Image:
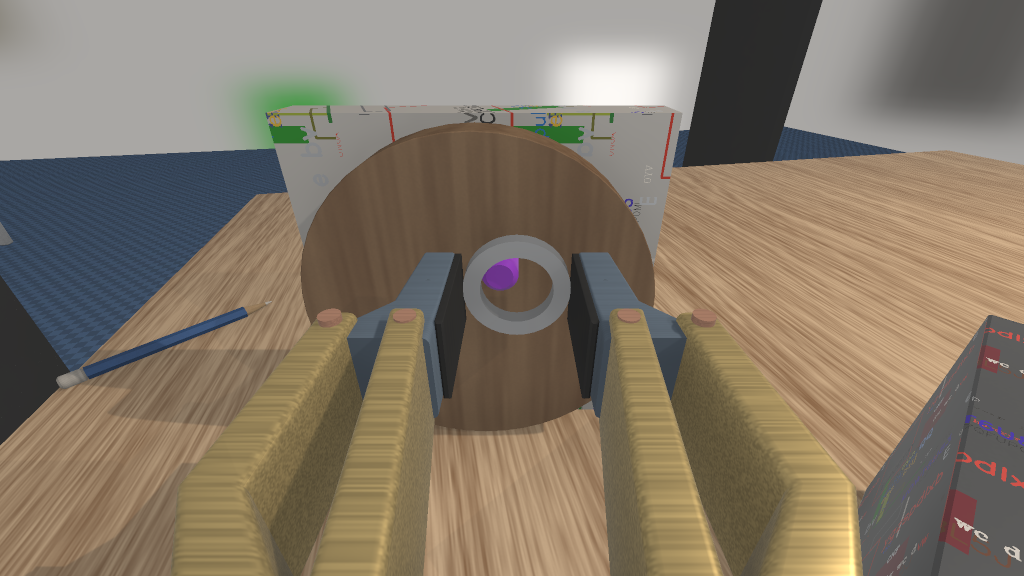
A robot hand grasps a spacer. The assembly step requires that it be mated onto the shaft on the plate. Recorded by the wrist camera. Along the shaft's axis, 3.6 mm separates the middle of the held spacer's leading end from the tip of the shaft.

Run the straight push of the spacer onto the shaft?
Not yet. Shift the spacer 5 mm left. Then push it straight on.
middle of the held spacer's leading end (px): [516, 282]
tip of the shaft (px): [499, 277]
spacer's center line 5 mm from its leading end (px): [516, 291]
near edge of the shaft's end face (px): [500, 265]
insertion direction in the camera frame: [0.00, -0.50, 0.86]
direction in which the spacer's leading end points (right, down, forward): [0.00, -0.50, 0.87]
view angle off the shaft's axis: 29°
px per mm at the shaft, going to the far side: 2.9
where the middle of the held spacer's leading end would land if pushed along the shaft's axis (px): [516, 276]
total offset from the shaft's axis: 5 mm
